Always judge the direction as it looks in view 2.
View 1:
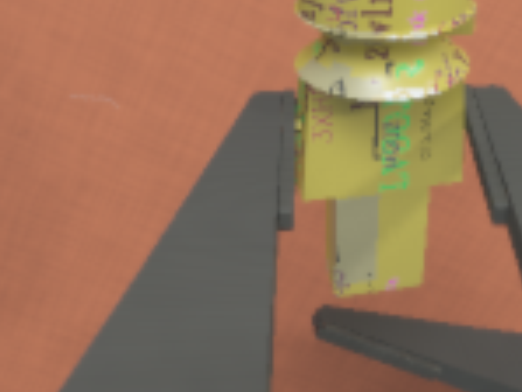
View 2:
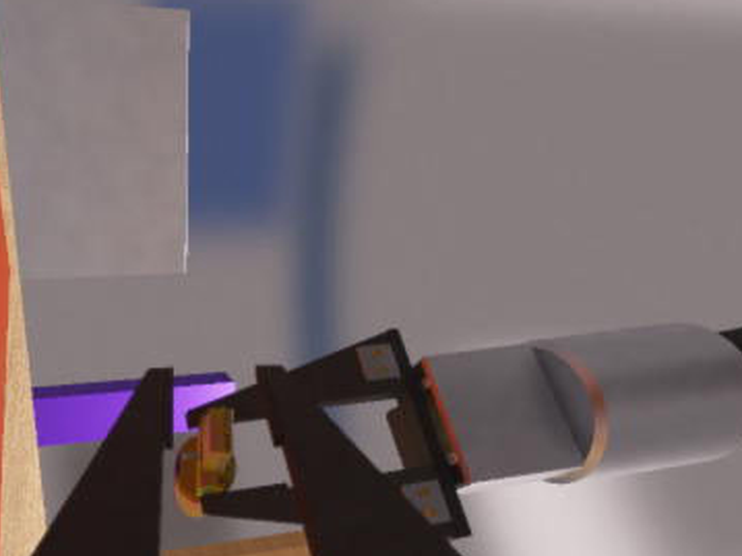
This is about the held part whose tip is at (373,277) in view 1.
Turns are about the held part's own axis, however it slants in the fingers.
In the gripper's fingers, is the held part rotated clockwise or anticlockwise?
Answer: clockwise
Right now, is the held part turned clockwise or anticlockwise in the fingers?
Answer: clockwise
